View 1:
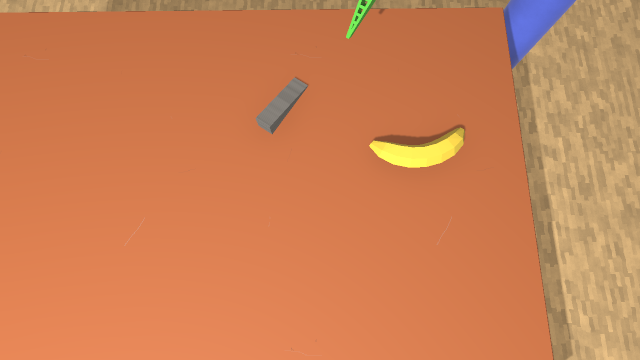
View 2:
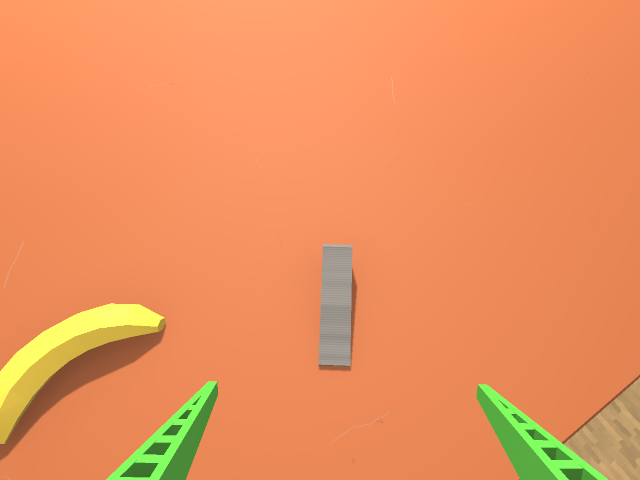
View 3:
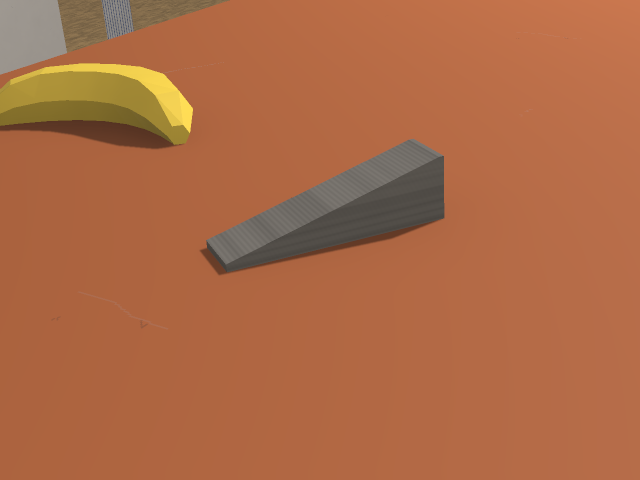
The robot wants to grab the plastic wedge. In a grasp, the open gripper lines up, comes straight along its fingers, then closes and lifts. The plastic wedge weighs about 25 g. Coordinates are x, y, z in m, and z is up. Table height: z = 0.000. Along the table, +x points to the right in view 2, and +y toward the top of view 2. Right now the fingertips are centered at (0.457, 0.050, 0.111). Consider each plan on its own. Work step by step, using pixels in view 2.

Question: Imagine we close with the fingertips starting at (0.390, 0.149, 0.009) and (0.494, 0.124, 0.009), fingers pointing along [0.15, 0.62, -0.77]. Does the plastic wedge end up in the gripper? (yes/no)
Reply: Open fingertips: (250, 265) and (383, 296)
Their height above the table: 0.009 m
Way in: clear.
The fingers overlap it by 0.011 m from their tips.
Width at the pads: 0.022 m
Once gripped, the pads press on it head-on.
Weight: about 25 g
Center of mass: (336, 290)
The pads can hold that.
Answer: yes

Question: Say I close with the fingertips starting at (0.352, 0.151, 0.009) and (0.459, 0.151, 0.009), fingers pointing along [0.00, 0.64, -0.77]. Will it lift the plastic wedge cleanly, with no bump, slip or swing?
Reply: Open fingertips: (203, 263) and (337, 262)
Their height above the table: 0.009 m
Way in: a finger hits the plastic wedge at (342, 272).
Answer: No

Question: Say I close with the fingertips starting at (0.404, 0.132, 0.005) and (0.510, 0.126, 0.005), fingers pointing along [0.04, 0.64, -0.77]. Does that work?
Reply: Open fingertips: (266, 287) and (404, 294)
Their height above the table: 0.005 m
Way in: clear.
The fingers overlap it by 0.015 m from their tips.
Width at the pads: 0.022 m
Once gripped, the pads press on it head-on.
Weight: about 25 g
Center of mass: (336, 290)
The pads can hold that.
Answer: Yes.

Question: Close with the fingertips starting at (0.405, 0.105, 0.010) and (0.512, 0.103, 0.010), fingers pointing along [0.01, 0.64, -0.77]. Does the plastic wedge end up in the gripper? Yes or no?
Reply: Open fingertips: (264, 320) and (410, 323)
Their height above the table: 0.010 m
Way in: clear.
The fingers overlap it by 0.002 m from their tips.
Width at the pads: 0.022 m
Once gripped, the pads press on it head-on.
Weight: about 25 g
Center of mass: (336, 290)
The pads can hold that.
Answer: Yes

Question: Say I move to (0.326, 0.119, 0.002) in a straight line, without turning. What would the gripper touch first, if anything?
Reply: Path of the gripper's tip: (346, 389) to (165, 304)
Height above the table: 0.111 m to 0.002 m
After 0.145 m, a finger hits the banana at (107, 318).
Answer: The banana
